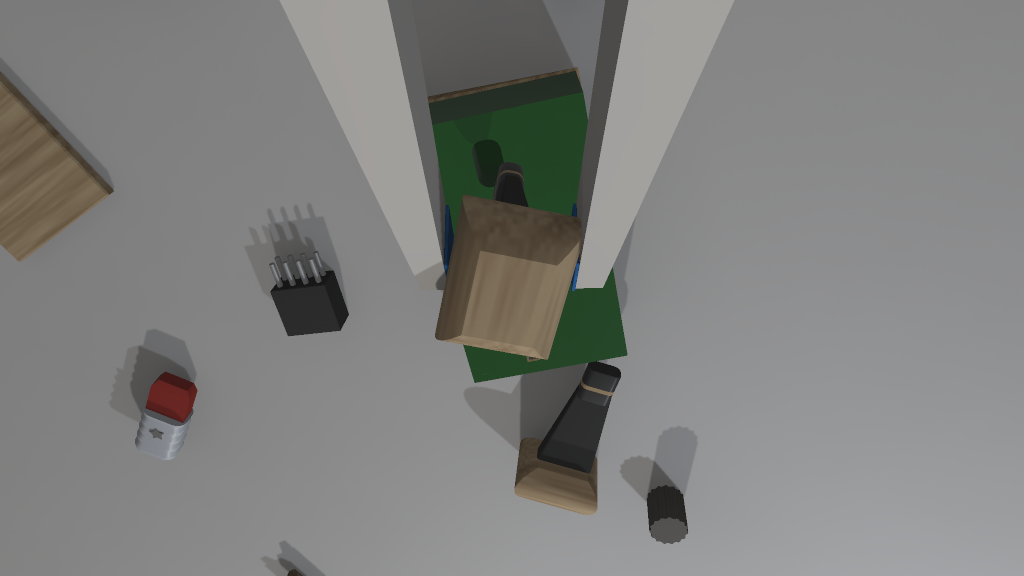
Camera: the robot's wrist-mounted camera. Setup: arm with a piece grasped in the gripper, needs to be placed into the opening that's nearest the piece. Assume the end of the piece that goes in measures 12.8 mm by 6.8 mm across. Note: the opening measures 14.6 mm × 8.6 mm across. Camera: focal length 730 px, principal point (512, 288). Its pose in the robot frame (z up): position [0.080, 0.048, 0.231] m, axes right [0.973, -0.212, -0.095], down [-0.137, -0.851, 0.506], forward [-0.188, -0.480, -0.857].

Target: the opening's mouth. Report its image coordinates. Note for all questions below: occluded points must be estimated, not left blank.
(489, 163)
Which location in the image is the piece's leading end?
(507, 183)
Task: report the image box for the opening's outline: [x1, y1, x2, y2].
[471, 139, 506, 187]
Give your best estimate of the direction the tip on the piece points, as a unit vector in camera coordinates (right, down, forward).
[-0.01, -0.49, 0.87]
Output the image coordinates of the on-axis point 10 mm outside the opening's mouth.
(488, 175)
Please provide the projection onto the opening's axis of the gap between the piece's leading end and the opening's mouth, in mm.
11 mm
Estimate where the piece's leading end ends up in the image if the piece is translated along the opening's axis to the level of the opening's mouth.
(507, 169)
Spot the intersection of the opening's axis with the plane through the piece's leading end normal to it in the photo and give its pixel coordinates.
(488, 176)
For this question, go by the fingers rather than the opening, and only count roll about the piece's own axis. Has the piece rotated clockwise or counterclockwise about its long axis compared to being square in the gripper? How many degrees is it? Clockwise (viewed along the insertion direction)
clockwise, 13°
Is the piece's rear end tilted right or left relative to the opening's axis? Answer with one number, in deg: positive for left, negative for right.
0
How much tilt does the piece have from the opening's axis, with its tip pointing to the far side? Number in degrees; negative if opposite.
0
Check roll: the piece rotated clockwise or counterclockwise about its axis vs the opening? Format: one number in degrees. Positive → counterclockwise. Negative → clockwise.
-25
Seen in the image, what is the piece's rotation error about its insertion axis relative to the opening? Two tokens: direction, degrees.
clockwise 25
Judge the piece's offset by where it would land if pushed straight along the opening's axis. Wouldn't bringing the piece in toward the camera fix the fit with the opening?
Yes
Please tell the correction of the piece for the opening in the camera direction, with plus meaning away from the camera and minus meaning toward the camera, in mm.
-2 mm
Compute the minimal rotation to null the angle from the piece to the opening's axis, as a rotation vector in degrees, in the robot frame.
[0, 0, 0]
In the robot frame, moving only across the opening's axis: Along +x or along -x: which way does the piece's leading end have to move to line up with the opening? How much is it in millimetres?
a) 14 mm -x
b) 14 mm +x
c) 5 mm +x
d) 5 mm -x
d
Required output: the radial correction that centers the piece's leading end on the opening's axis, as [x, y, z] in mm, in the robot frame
[-4.9, 3.0, 0.5]
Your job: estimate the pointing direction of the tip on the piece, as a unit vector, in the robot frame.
[-0.10, 0.00, -0.99]
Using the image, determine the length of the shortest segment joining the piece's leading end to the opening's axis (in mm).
6 mm
